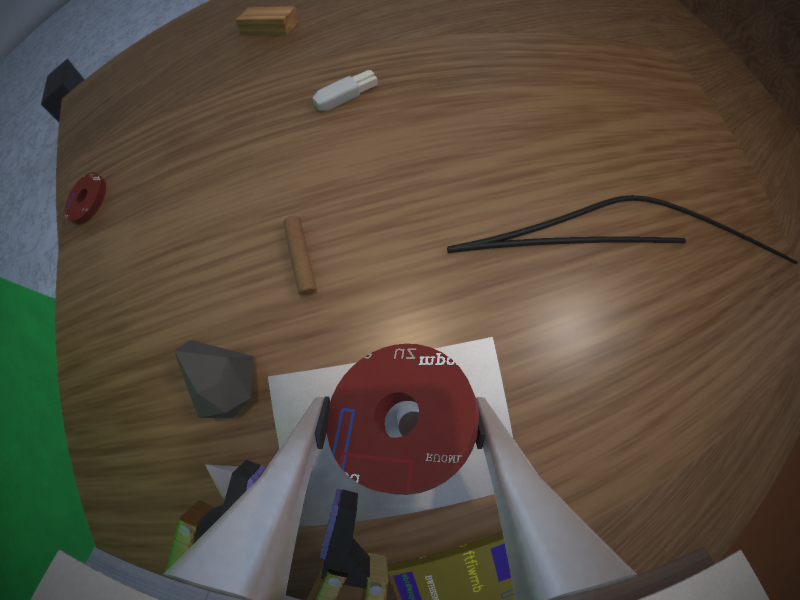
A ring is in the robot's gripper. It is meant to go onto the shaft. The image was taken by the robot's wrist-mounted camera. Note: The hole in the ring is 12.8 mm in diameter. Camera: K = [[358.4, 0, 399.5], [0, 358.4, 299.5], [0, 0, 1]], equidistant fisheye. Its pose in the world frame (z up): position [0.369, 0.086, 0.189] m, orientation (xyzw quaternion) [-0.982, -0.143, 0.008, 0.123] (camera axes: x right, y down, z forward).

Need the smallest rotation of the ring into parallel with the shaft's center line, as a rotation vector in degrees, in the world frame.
[13, 25, 0]
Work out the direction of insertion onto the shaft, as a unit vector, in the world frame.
[0.00, 0.00, -1.00]
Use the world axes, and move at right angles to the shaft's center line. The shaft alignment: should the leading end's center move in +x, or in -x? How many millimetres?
+x, 4.4 mm
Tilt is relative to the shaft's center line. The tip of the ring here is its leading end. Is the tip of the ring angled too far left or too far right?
Too far right
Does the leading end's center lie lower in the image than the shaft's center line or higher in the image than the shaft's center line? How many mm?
higher, 3.6 mm
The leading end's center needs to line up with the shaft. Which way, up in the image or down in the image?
down
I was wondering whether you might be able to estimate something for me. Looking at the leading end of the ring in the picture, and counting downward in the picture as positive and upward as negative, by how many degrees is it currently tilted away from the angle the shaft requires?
+19°
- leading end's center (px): (405, 421)
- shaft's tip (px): (413, 426)
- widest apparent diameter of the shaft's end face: 30 px
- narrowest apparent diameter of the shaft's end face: 29 px
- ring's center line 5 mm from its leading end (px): (399, 417)
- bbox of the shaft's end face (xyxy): [398, 411, 428, 440]
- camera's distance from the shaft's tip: 12.7 cm
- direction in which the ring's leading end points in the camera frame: [0.32, 0.53, 0.78]
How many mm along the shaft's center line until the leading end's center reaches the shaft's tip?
Unclear from nearly end-on: roughly 19 to 33 mm. A side view would settle it.
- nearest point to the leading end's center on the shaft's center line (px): (417, 433)
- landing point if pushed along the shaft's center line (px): (403, 416)
